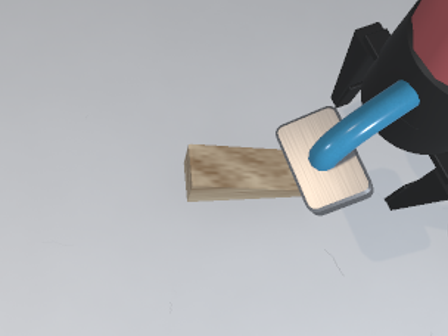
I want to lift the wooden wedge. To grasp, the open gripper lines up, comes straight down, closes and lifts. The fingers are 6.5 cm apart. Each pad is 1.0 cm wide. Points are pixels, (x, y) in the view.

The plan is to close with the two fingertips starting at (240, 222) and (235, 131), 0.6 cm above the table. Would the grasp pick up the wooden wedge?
Yes.
